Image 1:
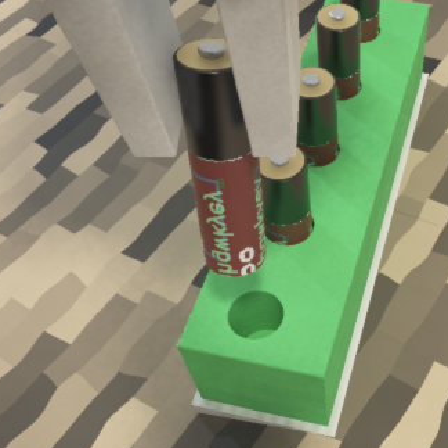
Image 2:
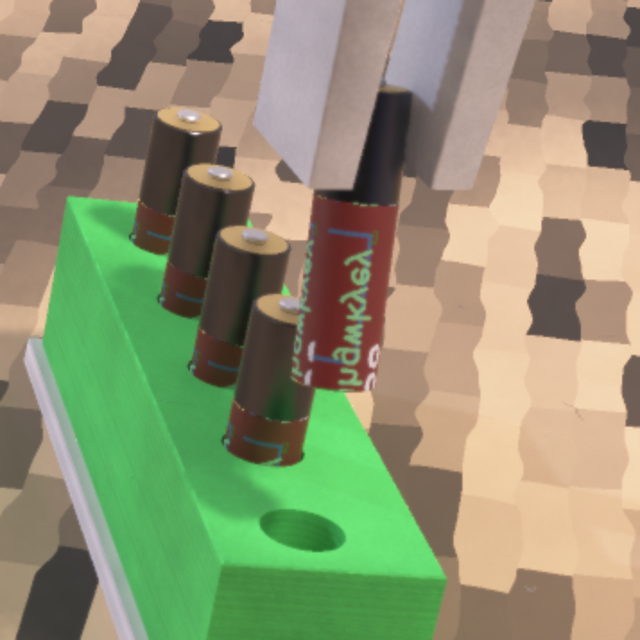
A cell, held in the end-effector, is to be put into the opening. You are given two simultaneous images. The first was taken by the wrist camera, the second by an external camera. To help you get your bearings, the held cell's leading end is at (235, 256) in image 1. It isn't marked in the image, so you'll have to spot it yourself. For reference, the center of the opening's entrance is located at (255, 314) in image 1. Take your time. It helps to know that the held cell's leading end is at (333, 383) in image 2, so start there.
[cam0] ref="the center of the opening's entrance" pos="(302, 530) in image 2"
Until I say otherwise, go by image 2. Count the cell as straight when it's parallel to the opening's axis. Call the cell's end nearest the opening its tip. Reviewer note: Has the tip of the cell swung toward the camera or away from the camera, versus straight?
The tip has swung 12° toward the camera.
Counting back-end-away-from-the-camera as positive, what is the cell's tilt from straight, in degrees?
12 degrees
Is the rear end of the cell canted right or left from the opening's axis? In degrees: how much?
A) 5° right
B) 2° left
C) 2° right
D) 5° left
D
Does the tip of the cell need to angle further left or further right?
Further left
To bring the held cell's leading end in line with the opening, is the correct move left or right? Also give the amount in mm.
right, 0.4 mm
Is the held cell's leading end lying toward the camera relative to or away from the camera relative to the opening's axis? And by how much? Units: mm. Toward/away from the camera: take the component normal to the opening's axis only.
toward, 1.4 mm
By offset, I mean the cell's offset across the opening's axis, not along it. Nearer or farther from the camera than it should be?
nearer
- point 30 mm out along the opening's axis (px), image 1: (240, 250)
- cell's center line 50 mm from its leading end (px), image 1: (212, 53)
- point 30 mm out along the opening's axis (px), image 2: (337, 373)
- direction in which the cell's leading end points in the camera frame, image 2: [-0.12, 0.96, 0.24]
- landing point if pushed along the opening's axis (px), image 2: (299, 533)
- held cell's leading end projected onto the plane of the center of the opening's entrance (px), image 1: (251, 317)
